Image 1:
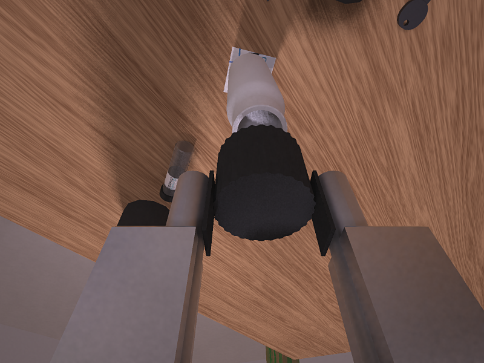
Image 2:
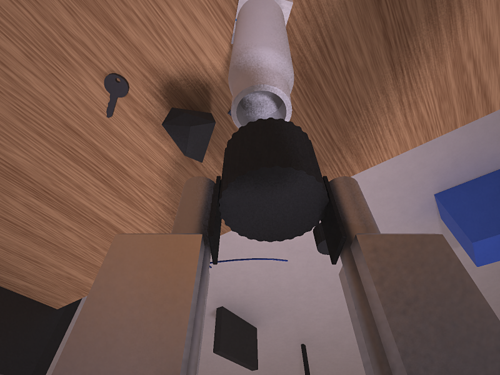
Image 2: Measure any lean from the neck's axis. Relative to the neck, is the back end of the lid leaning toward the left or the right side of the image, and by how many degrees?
Toward the right side, 2 degrees

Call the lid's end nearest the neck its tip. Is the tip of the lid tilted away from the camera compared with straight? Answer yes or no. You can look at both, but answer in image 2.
yes

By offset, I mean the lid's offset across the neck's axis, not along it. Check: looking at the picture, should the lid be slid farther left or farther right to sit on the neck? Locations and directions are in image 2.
Farther left
